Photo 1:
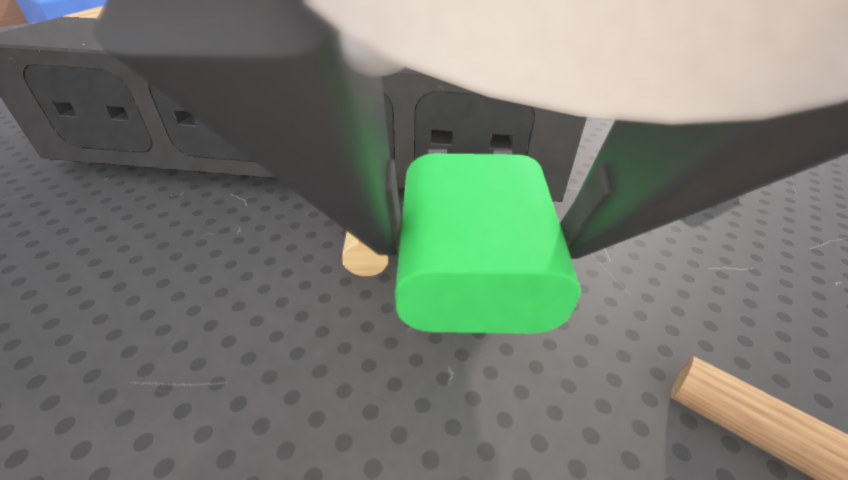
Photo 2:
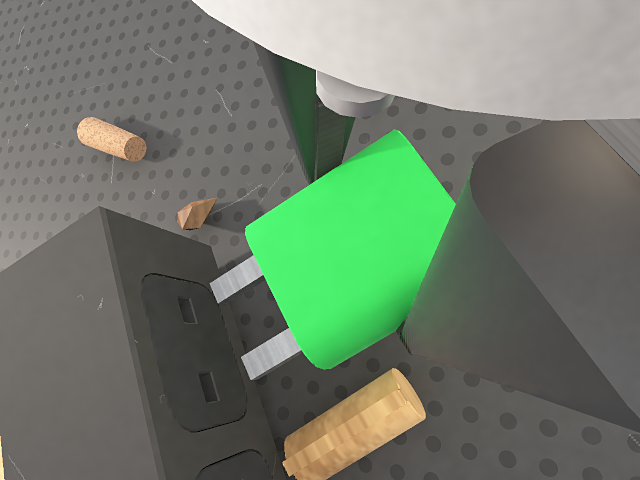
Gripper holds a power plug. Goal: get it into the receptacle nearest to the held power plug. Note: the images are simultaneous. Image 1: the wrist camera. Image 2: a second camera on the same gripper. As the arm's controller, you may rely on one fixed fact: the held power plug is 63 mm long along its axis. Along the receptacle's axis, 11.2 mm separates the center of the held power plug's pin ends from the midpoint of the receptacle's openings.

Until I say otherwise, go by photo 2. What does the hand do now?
Tilt the power plug's rear end 4° toward the bottom of the picture and 6° to the near side, pivoting on its tip. Then guide it straight in.
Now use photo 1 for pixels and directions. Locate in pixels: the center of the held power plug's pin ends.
[469, 154]
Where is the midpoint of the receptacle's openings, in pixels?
[471, 139]
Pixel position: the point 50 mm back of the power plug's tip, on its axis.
[481, 262]
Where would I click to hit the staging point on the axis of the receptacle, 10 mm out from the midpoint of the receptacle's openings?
[470, 152]
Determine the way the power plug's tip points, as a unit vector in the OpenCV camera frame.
[0.01, -0.70, 0.72]
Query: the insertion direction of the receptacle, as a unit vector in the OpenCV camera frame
[0.11, -0.63, 0.77]
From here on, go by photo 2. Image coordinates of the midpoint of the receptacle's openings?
[197, 347]
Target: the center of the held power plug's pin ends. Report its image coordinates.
[231, 330]
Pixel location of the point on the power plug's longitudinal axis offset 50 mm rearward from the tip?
[394, 229]
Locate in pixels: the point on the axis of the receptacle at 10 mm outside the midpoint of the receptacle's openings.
[227, 331]
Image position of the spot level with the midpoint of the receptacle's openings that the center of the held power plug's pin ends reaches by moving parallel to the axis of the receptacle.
[198, 348]
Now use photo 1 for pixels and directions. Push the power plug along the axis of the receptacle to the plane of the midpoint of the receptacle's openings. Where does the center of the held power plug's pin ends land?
[470, 139]
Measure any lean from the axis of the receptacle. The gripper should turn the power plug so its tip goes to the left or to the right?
So the tip goes to the right.
